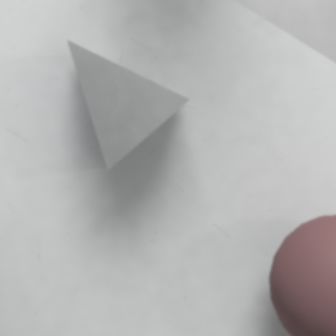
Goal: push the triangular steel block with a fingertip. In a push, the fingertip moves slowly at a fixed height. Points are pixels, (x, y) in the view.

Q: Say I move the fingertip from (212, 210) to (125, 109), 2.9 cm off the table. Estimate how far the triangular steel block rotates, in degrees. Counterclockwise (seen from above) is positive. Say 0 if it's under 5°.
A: 0
